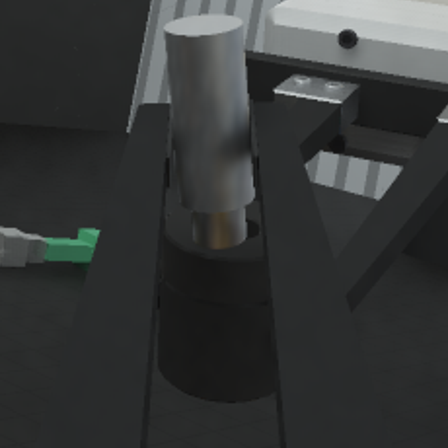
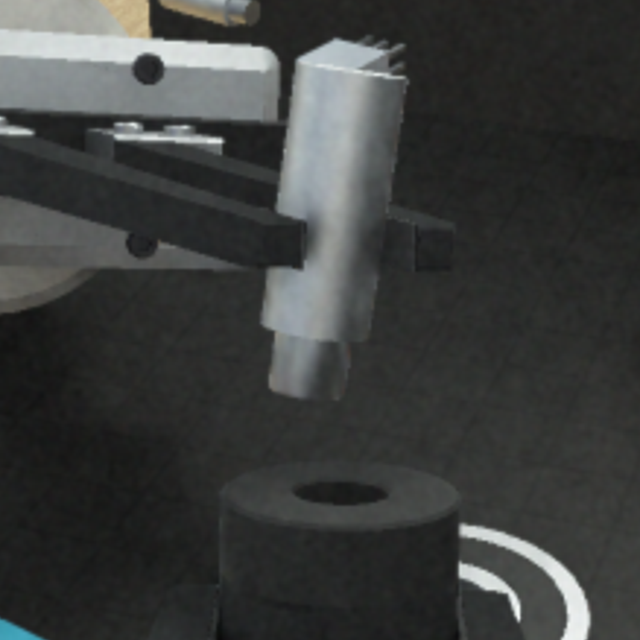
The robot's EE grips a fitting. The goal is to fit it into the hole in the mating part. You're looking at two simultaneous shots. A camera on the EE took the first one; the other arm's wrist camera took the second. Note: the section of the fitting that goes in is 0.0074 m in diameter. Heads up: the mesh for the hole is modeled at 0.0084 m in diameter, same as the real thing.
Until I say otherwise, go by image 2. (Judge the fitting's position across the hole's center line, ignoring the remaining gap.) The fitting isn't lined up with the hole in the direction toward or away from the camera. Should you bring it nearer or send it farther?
Nearer
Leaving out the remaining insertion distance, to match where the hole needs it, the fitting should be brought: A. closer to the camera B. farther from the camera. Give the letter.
A
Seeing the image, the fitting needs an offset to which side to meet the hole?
The right
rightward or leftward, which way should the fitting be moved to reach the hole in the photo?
rightward
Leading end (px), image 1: (220, 238)
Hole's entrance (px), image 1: (233, 226)
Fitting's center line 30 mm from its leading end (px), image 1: (203, 30)
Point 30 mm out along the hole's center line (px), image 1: (243, 37)
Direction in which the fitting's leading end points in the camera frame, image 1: [0.07, 0.97, 0.25]
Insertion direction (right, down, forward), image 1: [-0.05, 0.96, 0.27]
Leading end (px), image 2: (306, 392)
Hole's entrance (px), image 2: (341, 491)
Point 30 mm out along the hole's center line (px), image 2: (349, 152)
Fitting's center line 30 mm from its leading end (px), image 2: (350, 78)
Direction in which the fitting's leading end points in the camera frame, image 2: [-0.15, 0.97, 0.21]
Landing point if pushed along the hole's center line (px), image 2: (305, 447)
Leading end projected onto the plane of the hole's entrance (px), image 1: (218, 274)
